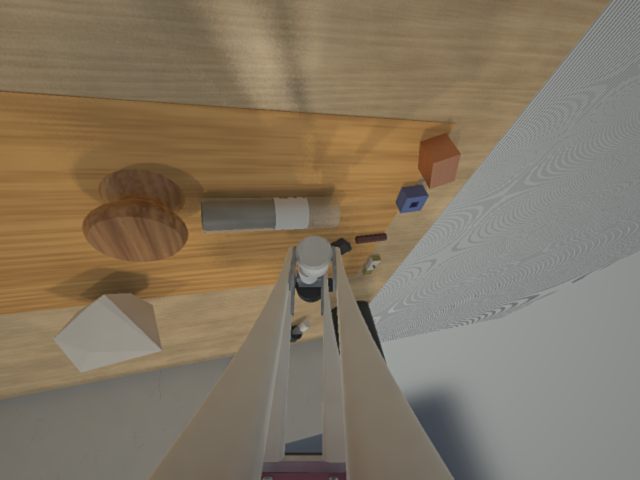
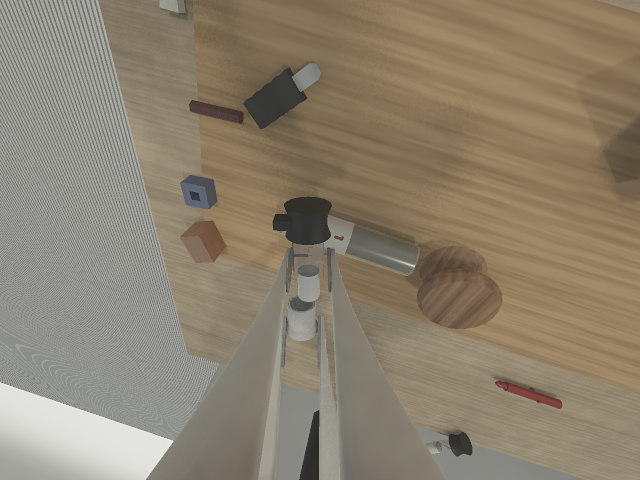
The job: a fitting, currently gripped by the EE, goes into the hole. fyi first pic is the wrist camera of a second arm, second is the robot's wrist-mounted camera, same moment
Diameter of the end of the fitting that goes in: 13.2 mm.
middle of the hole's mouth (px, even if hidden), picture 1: (314, 264)
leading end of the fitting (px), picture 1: (308, 267)
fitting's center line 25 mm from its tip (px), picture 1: (309, 277)
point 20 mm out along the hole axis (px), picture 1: (315, 272)
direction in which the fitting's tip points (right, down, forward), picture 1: [0.01, -0.37, -0.93]
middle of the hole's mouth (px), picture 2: (301, 302)
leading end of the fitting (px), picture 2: (308, 295)
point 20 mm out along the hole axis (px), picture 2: (300, 276)
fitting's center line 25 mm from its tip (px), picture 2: (308, 261)
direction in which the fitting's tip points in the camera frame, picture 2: [-0.02, 0.88, 0.47]
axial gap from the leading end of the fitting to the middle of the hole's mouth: 0.006 m
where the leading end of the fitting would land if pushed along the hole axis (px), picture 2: (308, 303)
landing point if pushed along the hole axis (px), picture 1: (307, 264)
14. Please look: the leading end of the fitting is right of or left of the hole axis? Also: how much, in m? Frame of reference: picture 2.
0.005 m right
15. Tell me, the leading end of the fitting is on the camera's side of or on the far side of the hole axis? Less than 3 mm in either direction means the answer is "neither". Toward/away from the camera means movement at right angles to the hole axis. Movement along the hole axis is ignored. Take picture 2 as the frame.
neither
